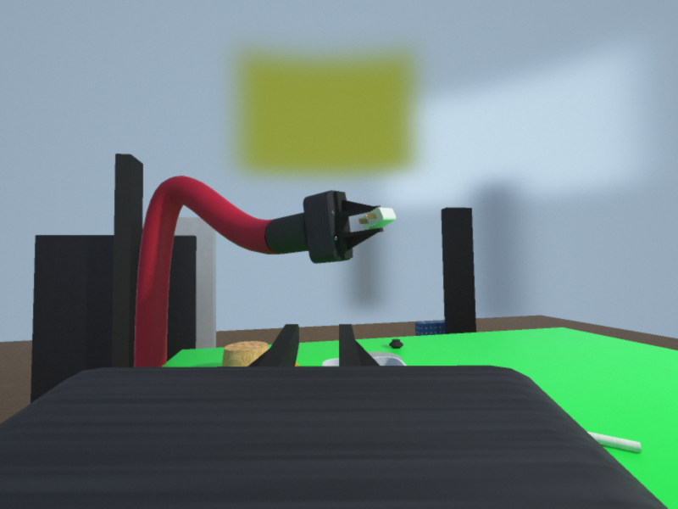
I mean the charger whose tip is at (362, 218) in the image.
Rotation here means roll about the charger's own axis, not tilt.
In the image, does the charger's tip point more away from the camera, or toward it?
toward
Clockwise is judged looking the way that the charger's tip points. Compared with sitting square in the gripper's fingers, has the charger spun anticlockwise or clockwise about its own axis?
clockwise
